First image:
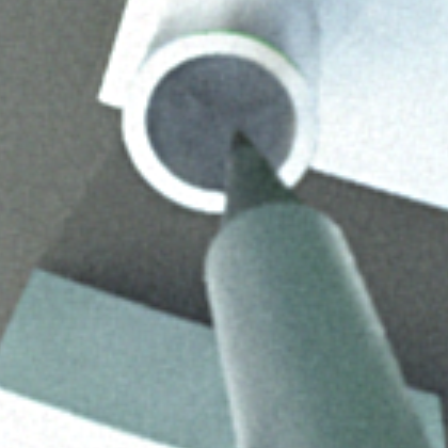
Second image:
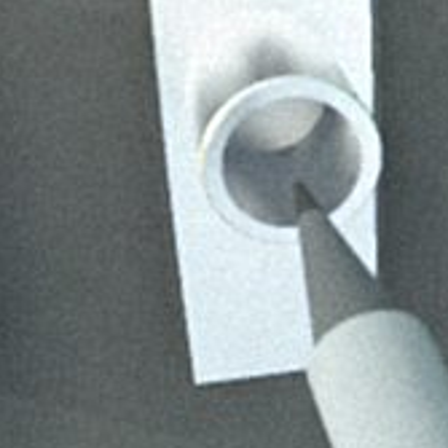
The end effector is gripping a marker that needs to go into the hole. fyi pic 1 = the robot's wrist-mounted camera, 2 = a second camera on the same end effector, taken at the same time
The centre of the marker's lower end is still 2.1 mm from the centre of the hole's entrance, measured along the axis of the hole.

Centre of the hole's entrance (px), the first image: (220, 125)
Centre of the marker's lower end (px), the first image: (237, 134)
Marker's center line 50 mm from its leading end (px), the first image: (287, 300)
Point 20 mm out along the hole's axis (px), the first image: (207, 180)
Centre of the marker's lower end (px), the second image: (297, 185)
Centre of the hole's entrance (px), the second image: (292, 164)
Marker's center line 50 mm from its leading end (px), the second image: (388, 403)
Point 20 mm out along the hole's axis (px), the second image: (313, 218)
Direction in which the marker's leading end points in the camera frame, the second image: [-0.30, -0.51, 0.81]
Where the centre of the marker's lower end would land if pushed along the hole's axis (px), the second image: (295, 179)
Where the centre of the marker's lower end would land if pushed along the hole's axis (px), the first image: (238, 129)
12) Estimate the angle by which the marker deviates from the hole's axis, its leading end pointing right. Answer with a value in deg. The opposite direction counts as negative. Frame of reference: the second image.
-0.7
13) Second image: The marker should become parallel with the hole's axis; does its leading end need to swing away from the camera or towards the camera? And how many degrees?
Away, 10.7 degrees
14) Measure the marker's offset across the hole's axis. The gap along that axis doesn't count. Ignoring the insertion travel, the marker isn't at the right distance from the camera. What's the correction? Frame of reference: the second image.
Bring it closer to the camera.
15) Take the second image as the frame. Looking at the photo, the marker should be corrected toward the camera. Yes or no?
Yes
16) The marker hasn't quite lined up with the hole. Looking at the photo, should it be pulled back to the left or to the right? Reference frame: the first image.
It should be pulled back to the left.
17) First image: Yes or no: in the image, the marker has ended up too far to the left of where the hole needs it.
No
